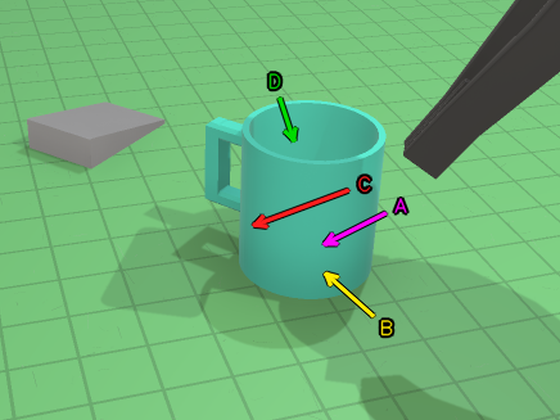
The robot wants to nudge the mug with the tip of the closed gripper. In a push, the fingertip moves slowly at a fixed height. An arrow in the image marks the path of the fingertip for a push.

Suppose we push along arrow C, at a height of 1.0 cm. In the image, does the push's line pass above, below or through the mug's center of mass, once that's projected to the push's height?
Above it

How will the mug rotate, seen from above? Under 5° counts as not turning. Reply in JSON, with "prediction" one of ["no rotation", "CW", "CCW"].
{"prediction": "CCW"}
